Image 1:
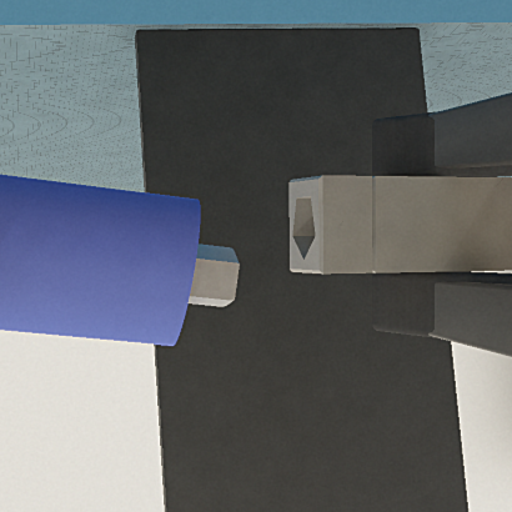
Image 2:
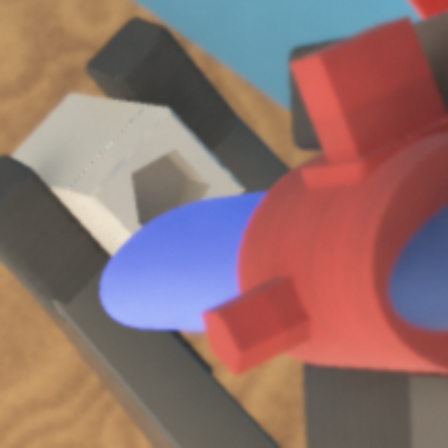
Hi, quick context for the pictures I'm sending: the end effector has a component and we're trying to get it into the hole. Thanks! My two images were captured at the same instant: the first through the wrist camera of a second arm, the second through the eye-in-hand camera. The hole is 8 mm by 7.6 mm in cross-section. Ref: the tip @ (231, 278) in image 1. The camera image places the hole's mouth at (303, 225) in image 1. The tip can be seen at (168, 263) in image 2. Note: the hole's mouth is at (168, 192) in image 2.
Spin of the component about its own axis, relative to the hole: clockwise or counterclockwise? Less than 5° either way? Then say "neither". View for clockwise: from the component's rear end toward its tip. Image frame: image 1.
clockwise
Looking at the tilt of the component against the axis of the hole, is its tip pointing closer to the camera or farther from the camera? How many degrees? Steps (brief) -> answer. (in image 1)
Tip at (231, 278)
20 mm back along its center line: (58, 259)
If it were straight, that would be at (58, 282)
The difference has a component of 1.8 px farther from the camera
At about 1.47 px/mm, that's 1.8 / 1.47 = 1.2 mm
Its rear end leans asin(1.2 / 20) = 3° that way, so its tip points closer to the camera
=> closer, 3°
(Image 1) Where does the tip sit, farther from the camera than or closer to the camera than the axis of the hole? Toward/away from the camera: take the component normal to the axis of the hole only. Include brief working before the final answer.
Image 1: tip at (231, 278), hole at (303, 225)
Image 2: tip at (168, 263), hole at (168, 192)
Let g be the gap along the axis, d the offset away from image 1's camera, and s the offset downward in image 1
s ≈ 6.3 mm
In image 1 it looks 8.4 mm out along the axis: 0.94 g + 0.34 d - 0.01 s = 8.4
In image 2 it looks 1.5 mm out along the axis: 0.34 g - 0.82 d - 0.46 s = 1.5
Solving: g = 9.5 mm, d = -1.4 mm
=> closer
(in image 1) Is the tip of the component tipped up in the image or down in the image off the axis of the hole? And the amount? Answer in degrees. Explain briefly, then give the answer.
Tip at (231, 278)
20 mm back along its center line: (58, 259)
If it were straight, that would be at (58, 282)
The difference has a component of 22.0 px up in the image
At about 8.97 px/mm, that's 22.0 / 8.97 = 2.5 mm
Its rear end leans asin(2.5 / 20) = 7° that way, so its tip points down in the image
=> down, 7°
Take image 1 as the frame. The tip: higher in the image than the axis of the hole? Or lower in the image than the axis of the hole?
lower
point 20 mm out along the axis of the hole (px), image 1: (140, 225)
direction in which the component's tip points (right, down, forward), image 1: [0.95, 0.12, 0.30]
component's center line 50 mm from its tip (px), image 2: (434, 251)
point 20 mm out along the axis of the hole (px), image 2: (246, 213)
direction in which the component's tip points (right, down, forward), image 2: [-0.39, -0.03, 0.92]
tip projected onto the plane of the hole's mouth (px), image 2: (134, 251)
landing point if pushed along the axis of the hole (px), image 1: (308, 277)
